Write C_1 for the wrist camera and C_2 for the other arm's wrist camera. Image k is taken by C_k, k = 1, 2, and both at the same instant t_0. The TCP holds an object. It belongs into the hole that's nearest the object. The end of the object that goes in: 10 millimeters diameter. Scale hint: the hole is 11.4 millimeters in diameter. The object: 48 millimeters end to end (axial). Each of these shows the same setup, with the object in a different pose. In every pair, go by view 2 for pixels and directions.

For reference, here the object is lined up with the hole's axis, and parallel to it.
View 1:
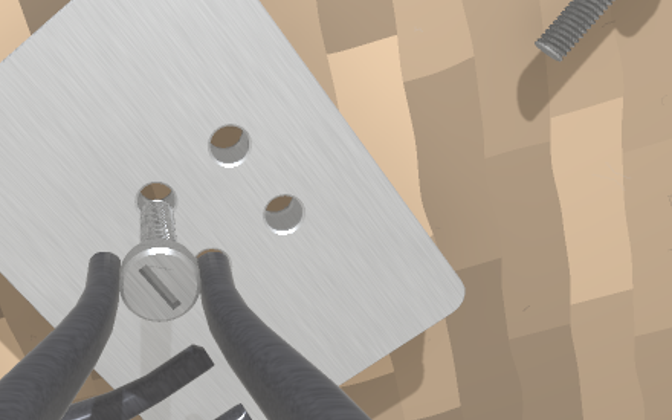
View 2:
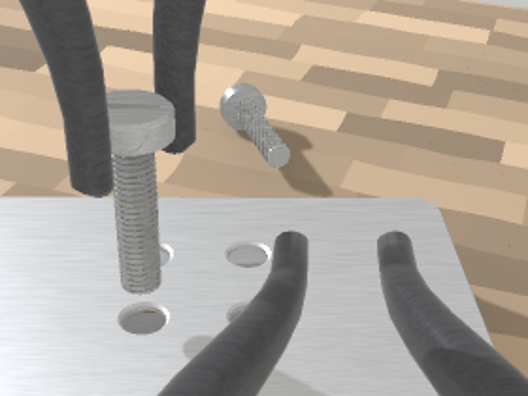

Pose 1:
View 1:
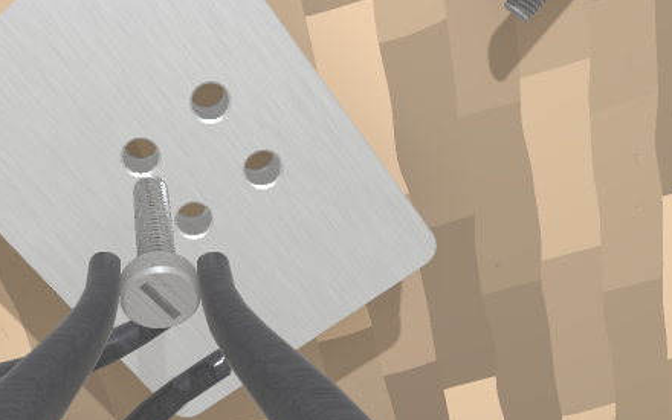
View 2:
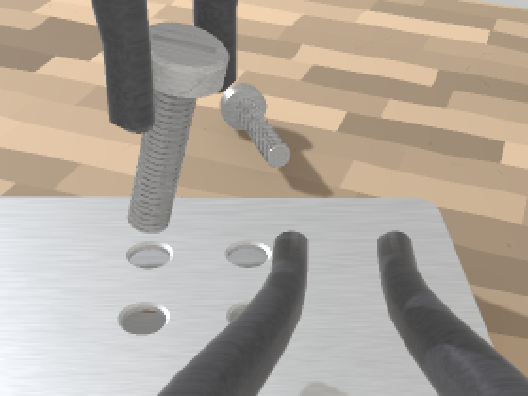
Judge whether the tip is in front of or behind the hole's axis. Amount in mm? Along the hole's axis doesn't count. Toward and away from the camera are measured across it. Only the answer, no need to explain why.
2 mm behind

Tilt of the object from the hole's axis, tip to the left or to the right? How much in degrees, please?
11° left

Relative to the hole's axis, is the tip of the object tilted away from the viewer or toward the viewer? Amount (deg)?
8° away
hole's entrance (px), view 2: (143, 317)
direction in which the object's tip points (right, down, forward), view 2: [-0.28, 0.73, 0.62]

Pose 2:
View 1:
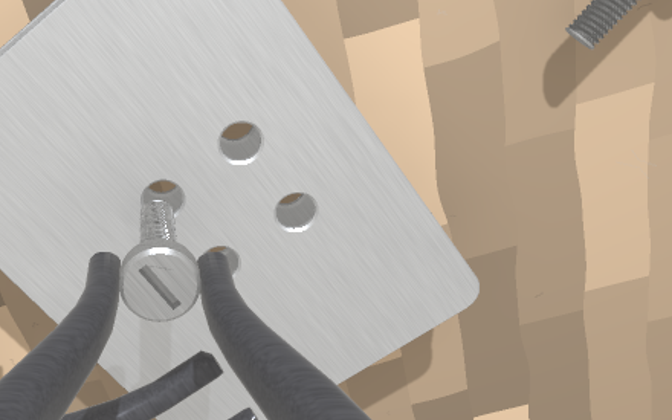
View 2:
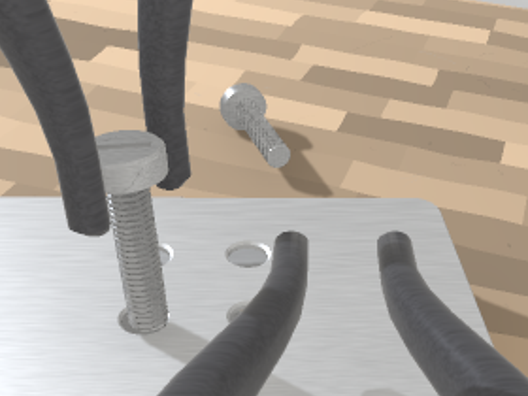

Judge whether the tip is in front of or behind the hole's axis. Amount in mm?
4 mm in front

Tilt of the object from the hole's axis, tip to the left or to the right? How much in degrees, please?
4° right

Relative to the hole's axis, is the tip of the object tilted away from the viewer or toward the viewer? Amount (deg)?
4° toward
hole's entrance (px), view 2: (143, 317)
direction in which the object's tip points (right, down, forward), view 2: [0.02, 0.85, 0.53]
